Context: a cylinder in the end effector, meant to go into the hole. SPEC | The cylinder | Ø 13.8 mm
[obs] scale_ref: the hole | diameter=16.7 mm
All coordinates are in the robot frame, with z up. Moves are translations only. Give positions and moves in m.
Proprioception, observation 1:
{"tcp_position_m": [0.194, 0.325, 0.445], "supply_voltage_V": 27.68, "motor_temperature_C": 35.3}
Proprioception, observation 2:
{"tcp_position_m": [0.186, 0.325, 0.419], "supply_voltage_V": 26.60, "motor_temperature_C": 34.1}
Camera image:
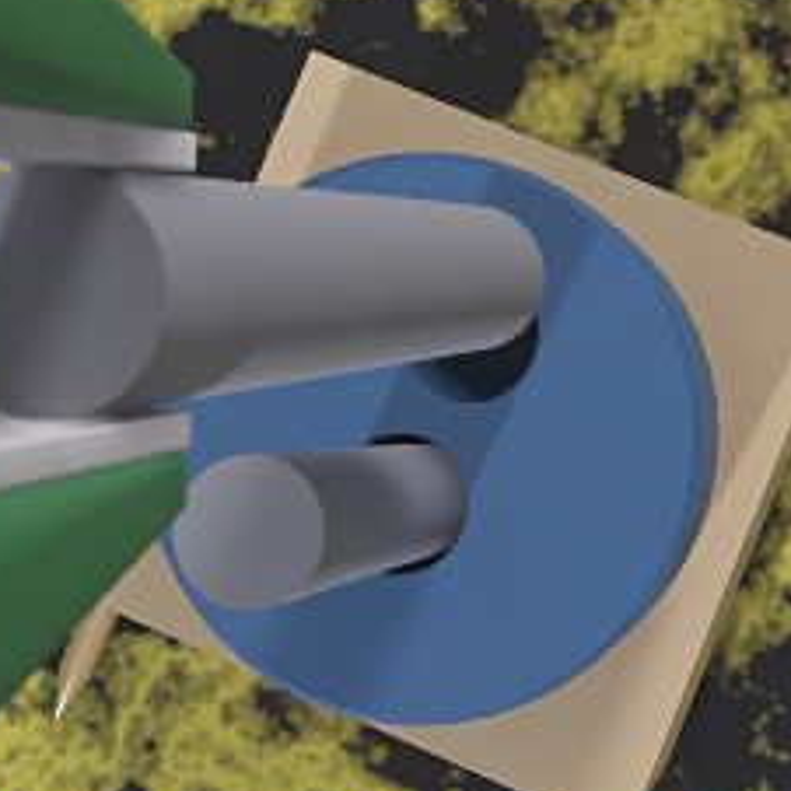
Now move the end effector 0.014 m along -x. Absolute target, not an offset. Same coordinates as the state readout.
[0.172, 0.325, 0.419]
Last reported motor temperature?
34.1 C
